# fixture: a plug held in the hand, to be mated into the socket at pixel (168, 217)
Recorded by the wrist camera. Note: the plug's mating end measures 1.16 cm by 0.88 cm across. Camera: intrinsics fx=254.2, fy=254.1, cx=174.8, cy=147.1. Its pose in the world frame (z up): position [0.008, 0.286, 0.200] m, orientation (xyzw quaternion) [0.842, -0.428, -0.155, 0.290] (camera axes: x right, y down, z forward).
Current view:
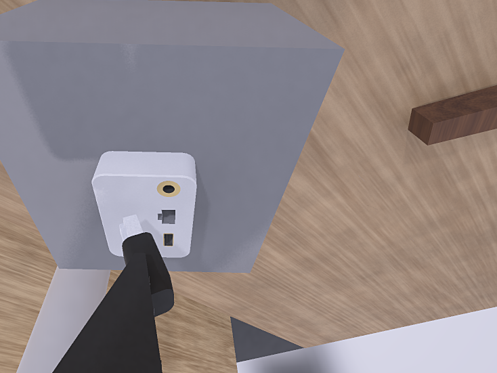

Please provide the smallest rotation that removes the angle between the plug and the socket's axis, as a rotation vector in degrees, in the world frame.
[-10, -25, 0]
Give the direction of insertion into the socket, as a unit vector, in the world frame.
[0.00, 0.00, -1.00]
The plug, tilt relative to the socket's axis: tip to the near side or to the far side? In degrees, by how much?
17° to the far side
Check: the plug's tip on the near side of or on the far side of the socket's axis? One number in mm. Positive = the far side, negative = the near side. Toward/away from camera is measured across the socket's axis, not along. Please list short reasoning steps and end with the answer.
Tip at [130, 224], socket at [168, 217]
Gap along the axis ≈ 7.9 mm
Pushed straight in, it lands at [132, 212]
Its miss has a component of 1.8 px to the near side
Scale that way ≈ 1.17 px/mm
Offset = 1.8 / 1.17 = 1.5 mm
Final answer: -1.5
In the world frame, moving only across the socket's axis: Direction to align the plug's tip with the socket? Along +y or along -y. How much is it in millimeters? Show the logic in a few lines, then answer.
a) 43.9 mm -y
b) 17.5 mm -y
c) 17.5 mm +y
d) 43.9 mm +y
Move right ≈ 19.0 mm, along [0.48, -0.88, 0.00]
Move to the far side ≈ 1.6 mm, along [-0.88, -0.48, 0.00]
y: 19.0 × -0.88 + 1.6 × -0.48 = -17.5 mm
Final answer: b
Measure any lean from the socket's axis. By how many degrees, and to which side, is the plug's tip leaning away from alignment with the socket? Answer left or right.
21 degrees, left
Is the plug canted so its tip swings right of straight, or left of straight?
Left
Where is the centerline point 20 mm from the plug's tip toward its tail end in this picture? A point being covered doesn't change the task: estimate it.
[140, 254]
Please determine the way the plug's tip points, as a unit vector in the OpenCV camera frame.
[-0.37, -0.38, 0.85]
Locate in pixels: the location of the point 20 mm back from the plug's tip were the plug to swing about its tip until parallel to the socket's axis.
[123, 264]
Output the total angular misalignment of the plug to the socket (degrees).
27
